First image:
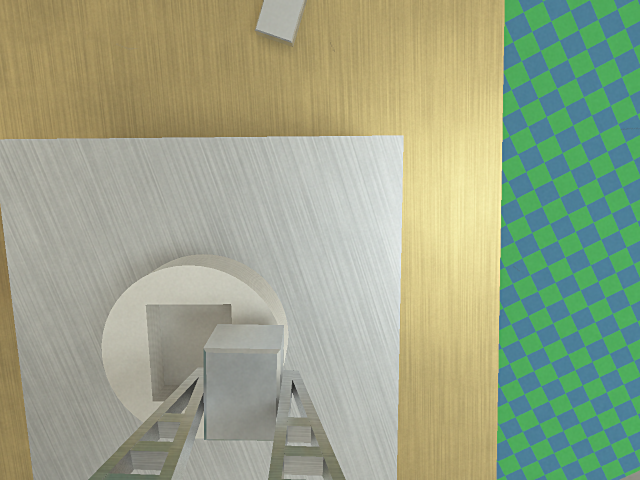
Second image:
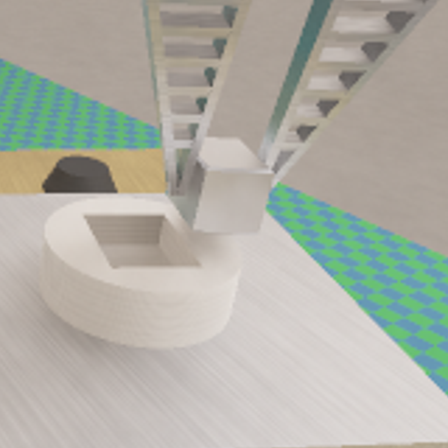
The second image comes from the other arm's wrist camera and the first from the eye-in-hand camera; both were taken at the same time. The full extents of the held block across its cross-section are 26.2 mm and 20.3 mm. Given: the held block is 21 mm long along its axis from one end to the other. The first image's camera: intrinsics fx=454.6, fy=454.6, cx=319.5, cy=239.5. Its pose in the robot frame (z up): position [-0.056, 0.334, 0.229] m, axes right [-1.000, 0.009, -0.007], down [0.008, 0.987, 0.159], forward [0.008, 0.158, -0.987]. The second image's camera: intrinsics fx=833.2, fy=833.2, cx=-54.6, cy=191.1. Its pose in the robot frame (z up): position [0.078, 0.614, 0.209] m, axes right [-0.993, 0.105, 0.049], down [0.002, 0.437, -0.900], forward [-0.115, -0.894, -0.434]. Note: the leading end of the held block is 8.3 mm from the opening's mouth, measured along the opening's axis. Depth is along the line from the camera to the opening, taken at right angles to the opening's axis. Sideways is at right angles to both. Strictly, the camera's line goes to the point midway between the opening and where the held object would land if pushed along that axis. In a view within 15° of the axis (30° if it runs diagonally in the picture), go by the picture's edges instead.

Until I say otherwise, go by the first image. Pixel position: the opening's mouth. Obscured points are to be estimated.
(191, 353)

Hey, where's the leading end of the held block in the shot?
(250, 364)

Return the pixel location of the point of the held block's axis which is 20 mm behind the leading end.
(242, 394)

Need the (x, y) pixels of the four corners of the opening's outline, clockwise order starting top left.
(145, 304), (231, 304), (235, 400), (152, 401)

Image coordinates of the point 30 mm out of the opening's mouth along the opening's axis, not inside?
(158, 399)

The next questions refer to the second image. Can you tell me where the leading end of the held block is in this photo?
(209, 215)

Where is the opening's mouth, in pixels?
(139, 239)

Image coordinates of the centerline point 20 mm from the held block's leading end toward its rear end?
(223, 156)

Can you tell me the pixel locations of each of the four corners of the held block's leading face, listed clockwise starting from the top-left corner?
(168, 197), (223, 200), (253, 235), (193, 232)

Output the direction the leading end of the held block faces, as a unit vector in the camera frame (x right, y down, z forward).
[-0.08, 0.91, 0.42]

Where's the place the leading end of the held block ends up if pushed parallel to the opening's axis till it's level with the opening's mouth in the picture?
(204, 238)

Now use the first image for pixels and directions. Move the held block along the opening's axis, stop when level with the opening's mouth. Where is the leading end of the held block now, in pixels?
(254, 353)

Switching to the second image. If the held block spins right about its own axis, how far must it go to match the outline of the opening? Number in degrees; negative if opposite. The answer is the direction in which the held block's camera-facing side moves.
2.2

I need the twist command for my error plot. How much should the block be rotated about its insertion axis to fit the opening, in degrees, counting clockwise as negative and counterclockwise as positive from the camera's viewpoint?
2.2°

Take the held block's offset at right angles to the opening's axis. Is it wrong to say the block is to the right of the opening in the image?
No

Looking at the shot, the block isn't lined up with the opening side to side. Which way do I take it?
Left

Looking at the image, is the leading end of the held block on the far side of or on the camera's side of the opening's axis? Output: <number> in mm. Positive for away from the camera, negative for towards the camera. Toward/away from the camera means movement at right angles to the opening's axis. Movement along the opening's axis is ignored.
8.8

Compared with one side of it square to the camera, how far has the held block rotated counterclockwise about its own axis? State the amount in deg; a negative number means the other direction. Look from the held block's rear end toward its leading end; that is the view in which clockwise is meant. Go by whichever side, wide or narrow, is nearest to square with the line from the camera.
25.3
